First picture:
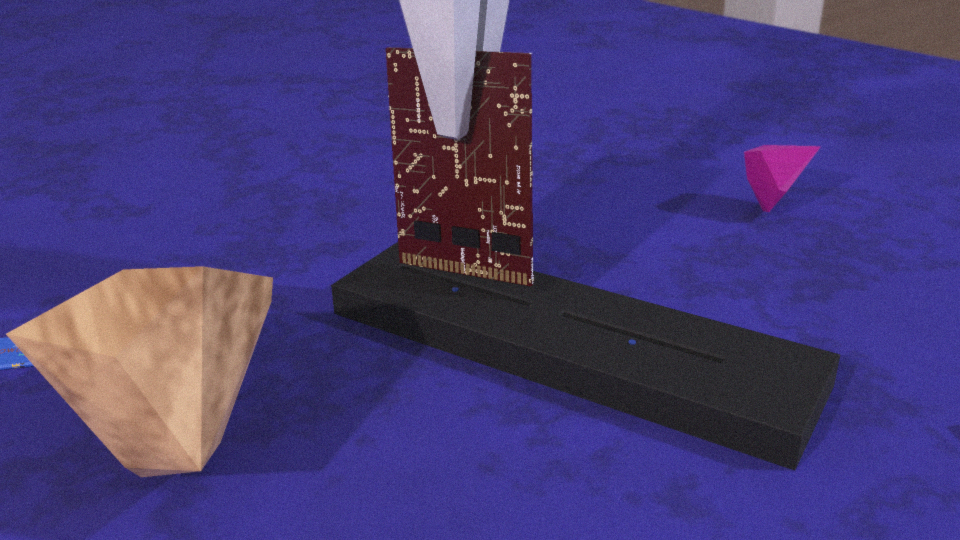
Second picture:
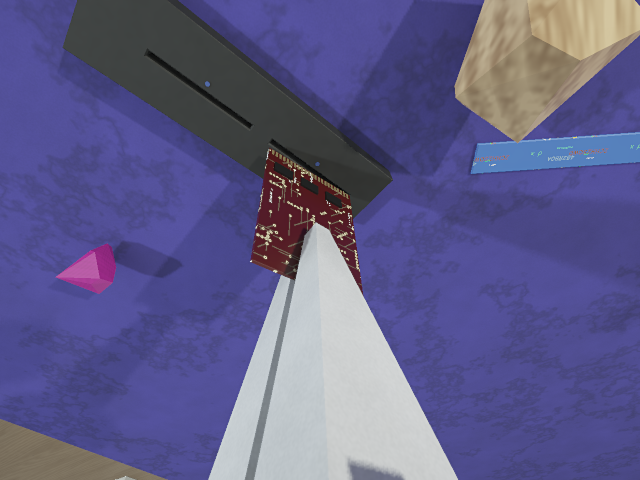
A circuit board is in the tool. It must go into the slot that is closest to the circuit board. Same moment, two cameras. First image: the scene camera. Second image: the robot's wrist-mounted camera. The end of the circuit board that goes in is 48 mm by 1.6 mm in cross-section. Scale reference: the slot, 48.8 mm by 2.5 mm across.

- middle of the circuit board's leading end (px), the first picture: (463, 273)
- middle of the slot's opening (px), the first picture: (463, 283)
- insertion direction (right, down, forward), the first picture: [0.02, 0.88, 0.48]
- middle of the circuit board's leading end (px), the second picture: (311, 174)
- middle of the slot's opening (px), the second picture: (311, 170)
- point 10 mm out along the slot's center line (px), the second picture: (311, 180)
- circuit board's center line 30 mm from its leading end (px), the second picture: (311, 213)
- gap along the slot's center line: 4 mm
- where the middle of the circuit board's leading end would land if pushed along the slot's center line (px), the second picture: (311, 170)
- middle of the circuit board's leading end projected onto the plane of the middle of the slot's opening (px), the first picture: (464, 283)

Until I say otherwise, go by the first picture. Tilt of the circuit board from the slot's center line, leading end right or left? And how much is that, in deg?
0°

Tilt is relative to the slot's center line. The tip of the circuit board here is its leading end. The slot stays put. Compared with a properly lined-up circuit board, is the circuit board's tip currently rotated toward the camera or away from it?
The tip is rotated 8° toward the camera.

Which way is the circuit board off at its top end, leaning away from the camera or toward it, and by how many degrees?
Away from the camera, 8°

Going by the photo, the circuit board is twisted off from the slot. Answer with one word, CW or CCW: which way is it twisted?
CCW

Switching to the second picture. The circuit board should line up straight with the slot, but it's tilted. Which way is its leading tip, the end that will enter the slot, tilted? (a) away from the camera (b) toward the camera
b

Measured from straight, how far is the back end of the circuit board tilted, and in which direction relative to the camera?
8°, away from the camera

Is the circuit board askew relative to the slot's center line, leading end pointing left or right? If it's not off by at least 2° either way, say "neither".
neither
